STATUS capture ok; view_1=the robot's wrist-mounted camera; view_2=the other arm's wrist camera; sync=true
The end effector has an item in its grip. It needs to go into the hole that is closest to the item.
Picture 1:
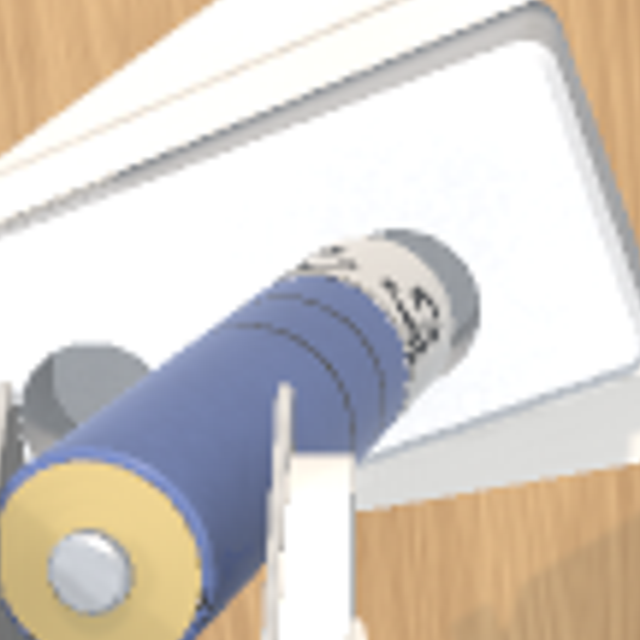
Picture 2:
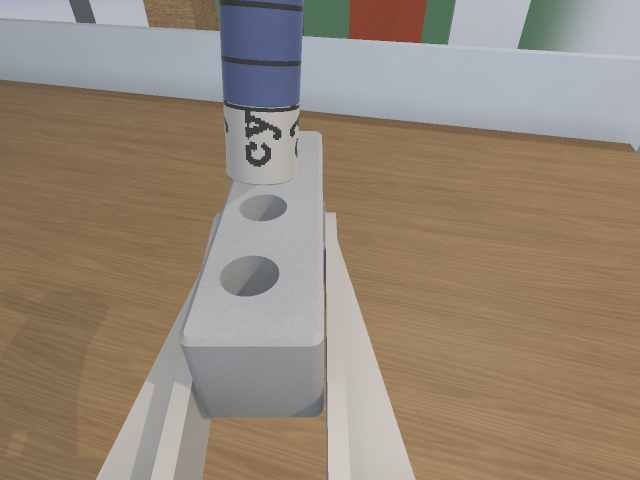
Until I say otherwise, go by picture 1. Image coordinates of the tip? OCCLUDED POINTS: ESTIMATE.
(368, 322)

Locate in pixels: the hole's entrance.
(399, 310)

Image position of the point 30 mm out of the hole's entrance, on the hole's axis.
(362, 436)

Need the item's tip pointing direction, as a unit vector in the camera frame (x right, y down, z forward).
[0.28, -0.38, 0.88]

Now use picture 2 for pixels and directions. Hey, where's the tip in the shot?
(262, 174)

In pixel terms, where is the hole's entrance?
(249, 274)

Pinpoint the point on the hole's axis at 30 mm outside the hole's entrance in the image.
(226, 122)

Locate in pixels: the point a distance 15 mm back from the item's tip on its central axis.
(261, 67)

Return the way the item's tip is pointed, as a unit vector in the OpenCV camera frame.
[-0.07, 0.87, 0.48]

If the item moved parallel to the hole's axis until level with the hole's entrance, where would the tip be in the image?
(273, 280)

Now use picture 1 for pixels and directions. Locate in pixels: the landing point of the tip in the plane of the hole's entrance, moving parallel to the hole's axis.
(394, 241)

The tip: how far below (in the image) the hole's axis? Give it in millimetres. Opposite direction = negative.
-4.8

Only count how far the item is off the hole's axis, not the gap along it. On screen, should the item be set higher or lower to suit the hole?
lower

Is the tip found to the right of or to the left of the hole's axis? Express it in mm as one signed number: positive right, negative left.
-0.3

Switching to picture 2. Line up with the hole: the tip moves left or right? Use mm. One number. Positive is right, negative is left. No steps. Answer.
-4.2

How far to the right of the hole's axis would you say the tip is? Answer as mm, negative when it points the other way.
4.2
